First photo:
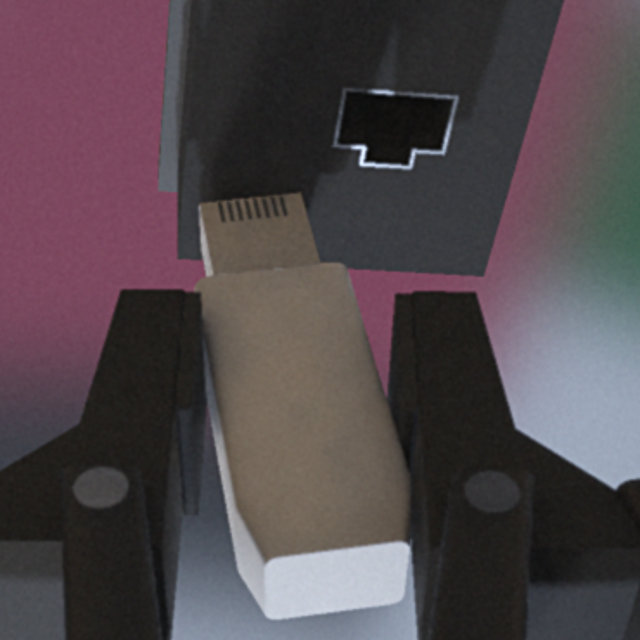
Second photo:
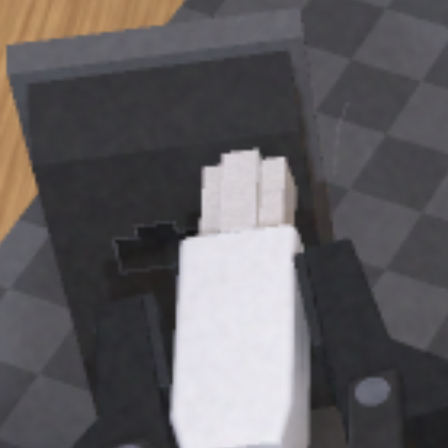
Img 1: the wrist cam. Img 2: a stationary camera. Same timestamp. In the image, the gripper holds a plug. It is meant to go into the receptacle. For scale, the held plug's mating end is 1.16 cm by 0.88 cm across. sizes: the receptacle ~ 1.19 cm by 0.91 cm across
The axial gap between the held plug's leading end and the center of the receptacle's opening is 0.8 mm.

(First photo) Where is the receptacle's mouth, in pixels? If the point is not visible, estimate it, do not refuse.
(395, 121)

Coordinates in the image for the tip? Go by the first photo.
(250, 220)

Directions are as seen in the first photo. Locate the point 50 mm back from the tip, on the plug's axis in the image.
(332, 565)

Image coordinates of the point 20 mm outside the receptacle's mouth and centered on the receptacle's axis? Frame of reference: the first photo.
(416, 237)

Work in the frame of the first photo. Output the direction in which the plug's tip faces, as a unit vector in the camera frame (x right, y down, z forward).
[-0.15, -0.73, 0.67]

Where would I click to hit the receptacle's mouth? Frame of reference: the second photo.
(160, 250)

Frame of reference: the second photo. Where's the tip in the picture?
(249, 176)

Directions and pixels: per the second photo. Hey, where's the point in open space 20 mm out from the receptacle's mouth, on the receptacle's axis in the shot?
(170, 356)

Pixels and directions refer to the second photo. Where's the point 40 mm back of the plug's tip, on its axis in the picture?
(241, 397)

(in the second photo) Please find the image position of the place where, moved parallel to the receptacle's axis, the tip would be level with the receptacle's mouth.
(249, 172)

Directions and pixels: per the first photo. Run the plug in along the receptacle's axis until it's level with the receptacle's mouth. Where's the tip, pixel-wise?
(249, 215)

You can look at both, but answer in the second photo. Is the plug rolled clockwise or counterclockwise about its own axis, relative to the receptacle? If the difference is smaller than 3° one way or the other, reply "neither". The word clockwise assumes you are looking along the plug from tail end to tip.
counterclockwise

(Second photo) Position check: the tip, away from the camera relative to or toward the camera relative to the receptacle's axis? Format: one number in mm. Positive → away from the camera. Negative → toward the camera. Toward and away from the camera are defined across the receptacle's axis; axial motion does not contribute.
-14.8

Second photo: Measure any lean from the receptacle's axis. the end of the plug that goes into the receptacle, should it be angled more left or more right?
left

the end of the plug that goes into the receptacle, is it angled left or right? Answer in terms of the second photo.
right

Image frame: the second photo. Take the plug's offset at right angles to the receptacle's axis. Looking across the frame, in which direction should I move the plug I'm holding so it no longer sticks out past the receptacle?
To the left.

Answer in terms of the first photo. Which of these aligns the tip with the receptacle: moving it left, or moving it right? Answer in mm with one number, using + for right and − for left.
17.3

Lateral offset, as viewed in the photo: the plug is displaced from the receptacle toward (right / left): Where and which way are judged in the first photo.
Left
